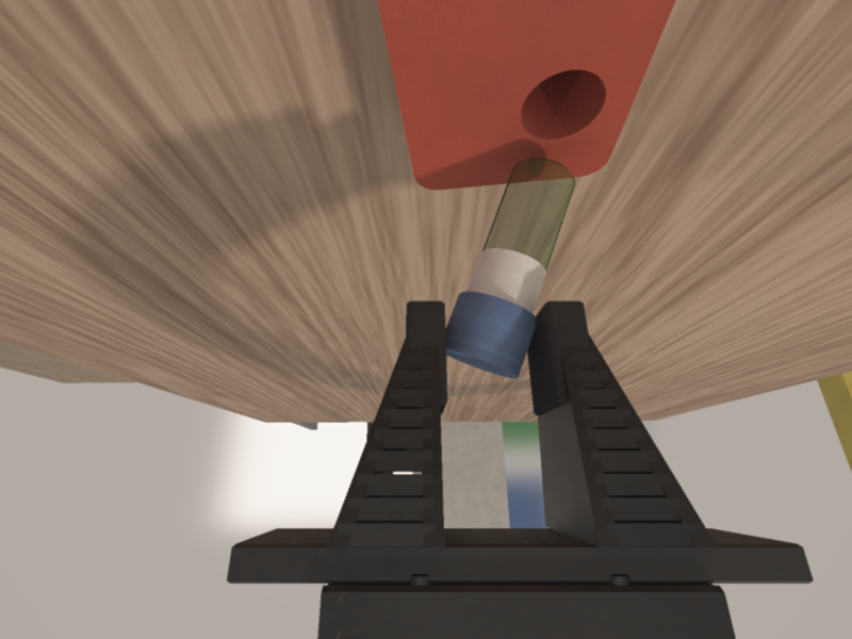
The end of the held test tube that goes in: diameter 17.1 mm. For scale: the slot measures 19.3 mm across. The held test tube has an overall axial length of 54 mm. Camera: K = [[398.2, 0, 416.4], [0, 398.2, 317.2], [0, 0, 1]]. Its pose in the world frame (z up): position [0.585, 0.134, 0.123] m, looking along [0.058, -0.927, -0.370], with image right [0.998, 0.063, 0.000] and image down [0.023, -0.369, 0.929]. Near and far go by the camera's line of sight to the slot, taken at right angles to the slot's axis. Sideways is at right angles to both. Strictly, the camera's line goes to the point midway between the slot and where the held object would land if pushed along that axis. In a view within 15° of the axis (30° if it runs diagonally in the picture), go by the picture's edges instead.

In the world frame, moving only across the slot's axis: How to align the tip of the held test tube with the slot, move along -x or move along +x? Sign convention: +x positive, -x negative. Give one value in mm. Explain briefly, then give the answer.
Move right ≈ 6.9 mm, along [0.89, 0.46, 0.00]
Move to the far side ≈ -13.6 mm, along [0.46, -0.89, 0.00]
x: 6.9 × 0.89 + -13.6 × 0.46 = -0.1 mm
Answer: -0.1

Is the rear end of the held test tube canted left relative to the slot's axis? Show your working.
Tip at [543, 176]
50 mm back along its center line: [482, 350]
If it were straight, that would be at [570, 356]
The difference has a component of 87.5 px left
At about 4.35 px/mm, that's 87.5 / 4.35 = 20.1 mm
Its rear end leans asin(20.1 / 50) = 24° that way, so its tip points right
Answer: yes

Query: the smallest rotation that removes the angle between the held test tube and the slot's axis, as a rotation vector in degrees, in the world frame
[-12, 20, 0]

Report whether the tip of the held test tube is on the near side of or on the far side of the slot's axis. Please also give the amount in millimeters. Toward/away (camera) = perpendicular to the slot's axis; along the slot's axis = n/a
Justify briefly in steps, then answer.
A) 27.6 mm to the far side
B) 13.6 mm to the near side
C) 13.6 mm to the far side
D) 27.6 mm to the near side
Tip at [543, 176], slot at [562, 107]
Gap along the axis ≈ 7.4 mm
Pushed straight in, it lands at [540, 155]
Its miss has a component of 39.2 px to the far side
Scale that way ≈ 2.88 px/mm
Offset = 39.2 / 2.88 = 13.6 mm
Answer: C

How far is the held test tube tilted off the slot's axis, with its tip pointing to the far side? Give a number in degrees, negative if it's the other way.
-2

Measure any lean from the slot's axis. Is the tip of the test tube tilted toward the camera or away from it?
toward

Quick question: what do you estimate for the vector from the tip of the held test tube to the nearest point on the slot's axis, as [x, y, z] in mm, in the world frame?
[-0.2, 15.3, 0.0]

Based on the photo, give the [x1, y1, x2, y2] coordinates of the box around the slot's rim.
[520, 69, 605, 139]

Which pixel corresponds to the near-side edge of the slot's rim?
[557, 73]

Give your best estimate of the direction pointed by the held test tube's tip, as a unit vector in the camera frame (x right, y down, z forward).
[0.36, -0.92, 0.17]

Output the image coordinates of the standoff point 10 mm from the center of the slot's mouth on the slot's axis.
[567, 139]
